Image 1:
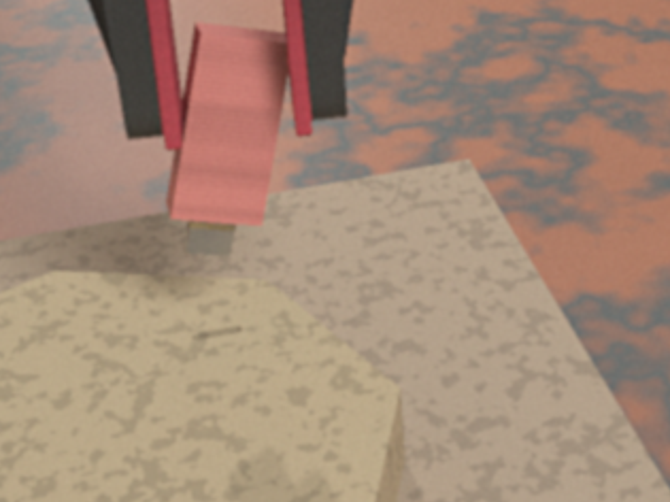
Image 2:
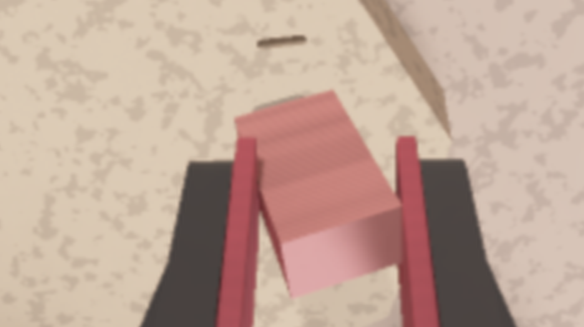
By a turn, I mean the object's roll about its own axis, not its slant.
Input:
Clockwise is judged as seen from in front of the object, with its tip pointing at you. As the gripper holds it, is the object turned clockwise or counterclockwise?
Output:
Clockwise

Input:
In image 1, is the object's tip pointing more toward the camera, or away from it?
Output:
Away

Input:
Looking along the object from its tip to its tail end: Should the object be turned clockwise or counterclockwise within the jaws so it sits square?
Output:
Counterclockwise

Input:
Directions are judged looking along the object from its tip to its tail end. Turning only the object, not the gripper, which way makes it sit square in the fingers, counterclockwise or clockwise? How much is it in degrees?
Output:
Counterclockwise, 9.0°

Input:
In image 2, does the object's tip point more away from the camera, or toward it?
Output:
Away
